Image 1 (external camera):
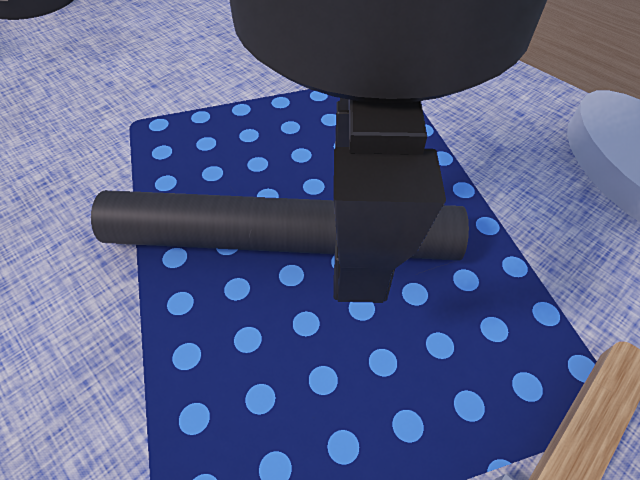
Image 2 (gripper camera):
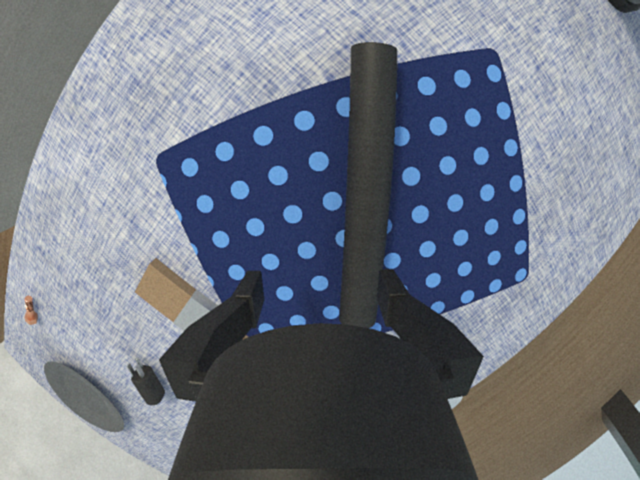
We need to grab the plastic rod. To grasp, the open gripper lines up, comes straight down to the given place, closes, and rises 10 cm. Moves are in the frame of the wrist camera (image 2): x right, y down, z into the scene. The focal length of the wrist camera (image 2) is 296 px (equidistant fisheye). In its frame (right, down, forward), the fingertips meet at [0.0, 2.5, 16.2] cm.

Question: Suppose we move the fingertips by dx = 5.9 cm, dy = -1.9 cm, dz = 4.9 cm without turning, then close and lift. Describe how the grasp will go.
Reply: A finger hits the plastic rod on the way in.

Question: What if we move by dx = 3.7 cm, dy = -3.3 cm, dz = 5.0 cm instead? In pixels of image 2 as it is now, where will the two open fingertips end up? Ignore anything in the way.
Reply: [327, 230] and [413, 229]

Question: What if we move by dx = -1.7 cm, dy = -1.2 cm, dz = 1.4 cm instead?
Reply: [240, 262] and [345, 261]

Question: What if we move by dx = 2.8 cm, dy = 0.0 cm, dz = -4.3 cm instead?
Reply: [309, 302] and [456, 296]

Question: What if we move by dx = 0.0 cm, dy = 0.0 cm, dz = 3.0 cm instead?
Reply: [271, 279] and [369, 278]
